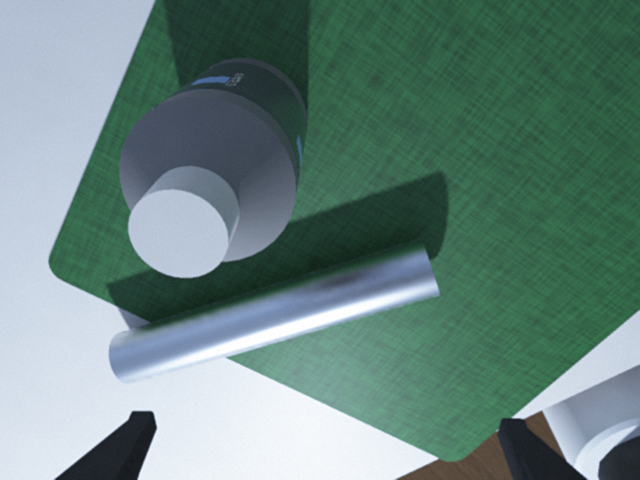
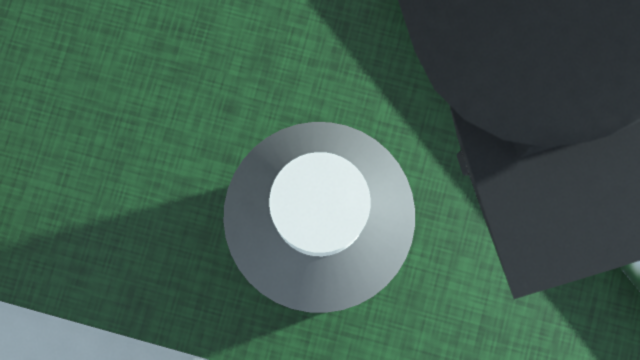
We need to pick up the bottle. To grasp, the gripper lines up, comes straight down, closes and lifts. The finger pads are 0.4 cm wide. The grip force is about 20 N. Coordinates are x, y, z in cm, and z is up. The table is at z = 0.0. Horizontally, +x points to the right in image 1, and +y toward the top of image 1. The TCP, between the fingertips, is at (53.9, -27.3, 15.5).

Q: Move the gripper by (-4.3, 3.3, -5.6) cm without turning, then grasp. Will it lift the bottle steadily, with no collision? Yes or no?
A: Yes
